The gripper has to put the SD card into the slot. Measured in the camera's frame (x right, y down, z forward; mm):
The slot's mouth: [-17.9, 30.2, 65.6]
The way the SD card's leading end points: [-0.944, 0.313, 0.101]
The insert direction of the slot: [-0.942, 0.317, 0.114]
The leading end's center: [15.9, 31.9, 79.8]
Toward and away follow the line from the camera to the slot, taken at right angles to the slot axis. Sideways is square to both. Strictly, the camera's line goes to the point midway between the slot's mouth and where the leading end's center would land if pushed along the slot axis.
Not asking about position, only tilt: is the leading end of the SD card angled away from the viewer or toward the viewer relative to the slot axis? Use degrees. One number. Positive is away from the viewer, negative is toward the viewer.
-1
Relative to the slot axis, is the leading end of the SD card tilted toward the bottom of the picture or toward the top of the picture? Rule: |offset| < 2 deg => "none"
none
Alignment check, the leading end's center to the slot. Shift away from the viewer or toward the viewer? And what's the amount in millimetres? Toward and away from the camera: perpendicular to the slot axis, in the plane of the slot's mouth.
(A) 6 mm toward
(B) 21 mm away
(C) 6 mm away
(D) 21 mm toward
D
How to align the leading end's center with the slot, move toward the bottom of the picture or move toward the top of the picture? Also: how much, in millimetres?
Up, 5 mm
